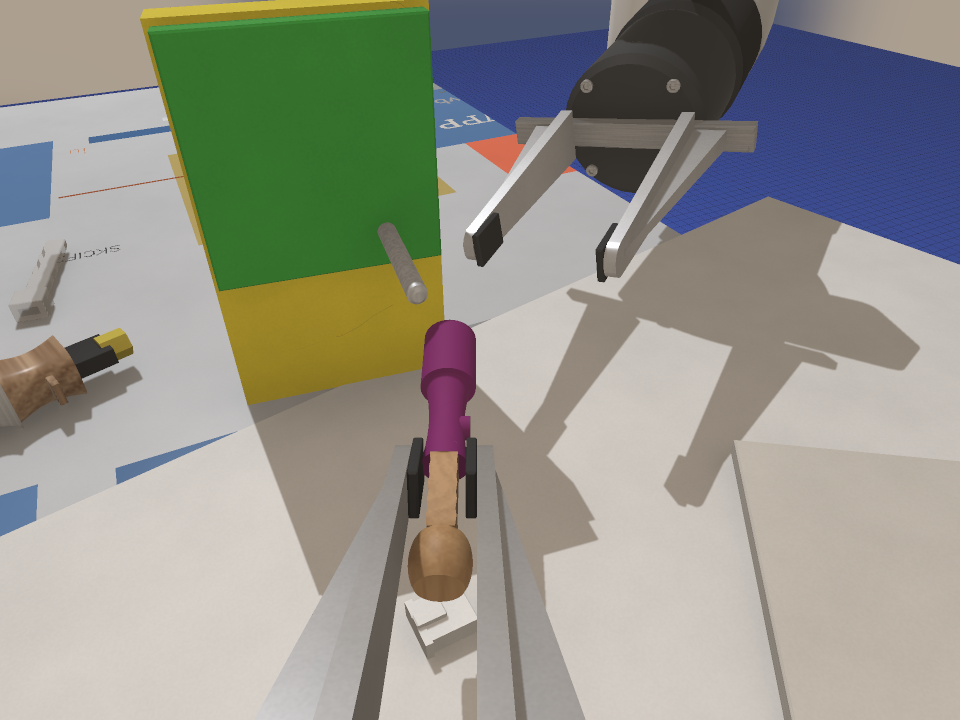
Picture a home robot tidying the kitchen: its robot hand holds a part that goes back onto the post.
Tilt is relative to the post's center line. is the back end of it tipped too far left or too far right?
left
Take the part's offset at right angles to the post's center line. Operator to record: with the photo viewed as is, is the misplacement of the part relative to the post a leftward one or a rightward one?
Rightward
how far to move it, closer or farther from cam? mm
closer, 15.4 mm
